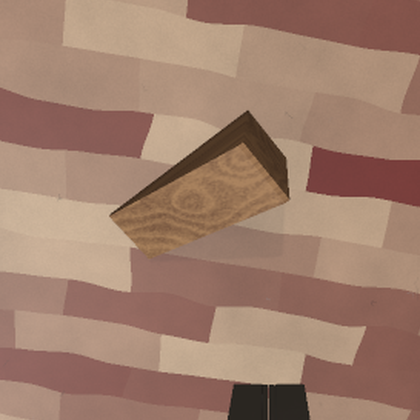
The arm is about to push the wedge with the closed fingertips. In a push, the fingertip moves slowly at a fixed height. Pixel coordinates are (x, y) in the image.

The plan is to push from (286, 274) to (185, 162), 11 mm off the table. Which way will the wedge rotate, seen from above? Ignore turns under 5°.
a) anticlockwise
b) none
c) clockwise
c
